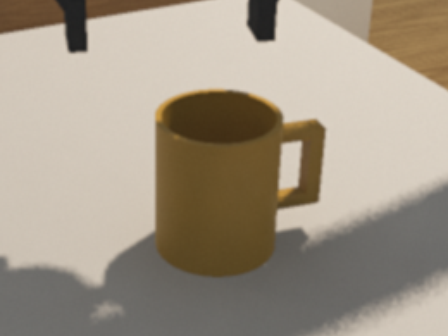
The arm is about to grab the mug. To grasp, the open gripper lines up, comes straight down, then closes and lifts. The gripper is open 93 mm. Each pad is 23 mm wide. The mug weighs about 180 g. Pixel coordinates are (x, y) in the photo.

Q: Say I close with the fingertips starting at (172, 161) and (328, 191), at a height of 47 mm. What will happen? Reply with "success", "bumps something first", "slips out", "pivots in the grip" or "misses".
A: bumps something first
